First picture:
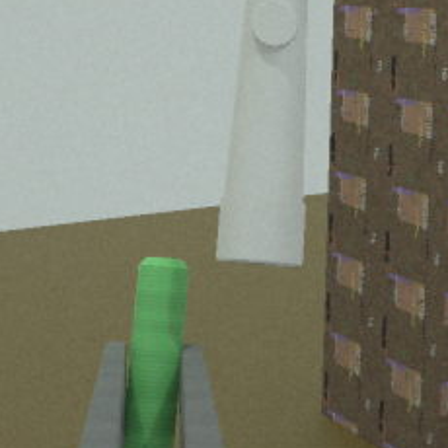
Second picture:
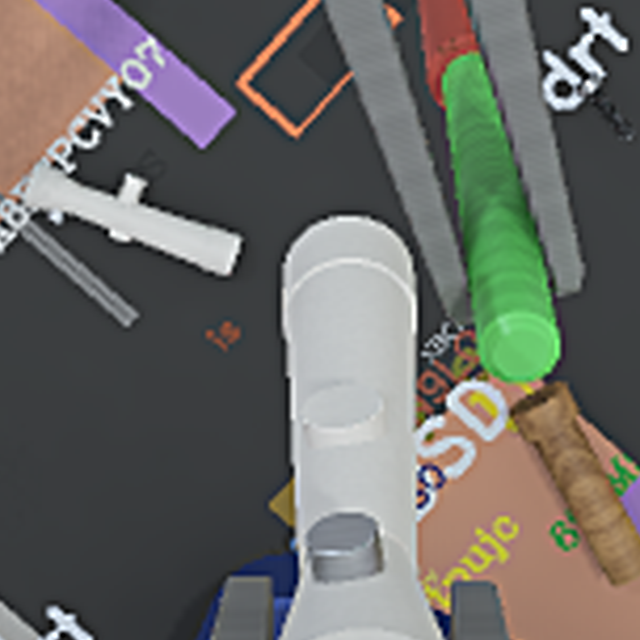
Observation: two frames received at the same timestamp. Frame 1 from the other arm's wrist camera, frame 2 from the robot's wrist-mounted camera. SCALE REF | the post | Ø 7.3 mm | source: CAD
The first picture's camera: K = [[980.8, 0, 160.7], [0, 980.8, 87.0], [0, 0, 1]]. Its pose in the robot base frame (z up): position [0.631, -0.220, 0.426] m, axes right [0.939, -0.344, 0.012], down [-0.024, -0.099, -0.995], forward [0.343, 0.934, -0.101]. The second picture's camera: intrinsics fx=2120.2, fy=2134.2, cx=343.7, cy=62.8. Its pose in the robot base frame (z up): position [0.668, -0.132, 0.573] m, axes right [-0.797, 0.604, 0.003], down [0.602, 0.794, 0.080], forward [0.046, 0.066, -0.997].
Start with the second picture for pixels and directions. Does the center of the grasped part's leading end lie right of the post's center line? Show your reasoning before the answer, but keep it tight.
Leading end at (348, 273), post at (520, 355)
Gap along the axis ≈ 0.2 mm
Pushed straight on, it lands at (348, 272)
Its miss has a component of 162.7 px left
Scale that way ≈ 11.39 px/mm
Offset = 162.7 / 11.39 = 14.3 mm
Final answer: No
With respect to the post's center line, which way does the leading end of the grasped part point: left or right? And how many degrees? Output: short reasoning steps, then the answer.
Leading end at (348, 273)
30 mm back along its center line: (354, 463)
If it were straight, that would be at (353, 464)
The difference has a component of 1.9 px right
At about 13.52 px/mm, that's 1.9 / 13.52 = 0.1 mm
Its tail end leans asin(0.1 / 30) = 0° that way
Final answer: 0 degrees
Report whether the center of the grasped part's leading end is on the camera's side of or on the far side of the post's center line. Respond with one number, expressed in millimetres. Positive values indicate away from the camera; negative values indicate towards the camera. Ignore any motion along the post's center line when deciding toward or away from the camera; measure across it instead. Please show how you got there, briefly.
The second picture: leading end at (348, 273), post at (520, 355)
The first picture: leading end at (258, 263), post at (164, 258)
Let g be the gap along the axis, d the offset away from the second picture's camera, and s the offset to the right in the second picture
s ≈ -14.3 mm
In the second picture it looks -9.2 mm out along the axis: 0.5 g + 0.86 d + 0.06 s = -9.2
In the first picture it looks 0.4 mm out along the axis: 1.0 g - 0.02 d = 0.4
Solving: g = 0.2 mm, d = -9.8 mm
Final answer: -9.8
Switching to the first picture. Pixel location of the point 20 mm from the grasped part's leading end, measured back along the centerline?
(269, 114)
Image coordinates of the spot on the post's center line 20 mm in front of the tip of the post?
(177, 121)
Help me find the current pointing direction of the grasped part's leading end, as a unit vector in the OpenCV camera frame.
[-0.09, 0.98, -0.19]
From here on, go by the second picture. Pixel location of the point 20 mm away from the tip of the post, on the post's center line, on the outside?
(541, 481)
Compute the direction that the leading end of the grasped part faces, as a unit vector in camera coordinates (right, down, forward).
[-0.01, -0.37, 0.93]
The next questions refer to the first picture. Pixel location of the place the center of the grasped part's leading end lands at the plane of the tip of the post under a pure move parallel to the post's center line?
(258, 265)
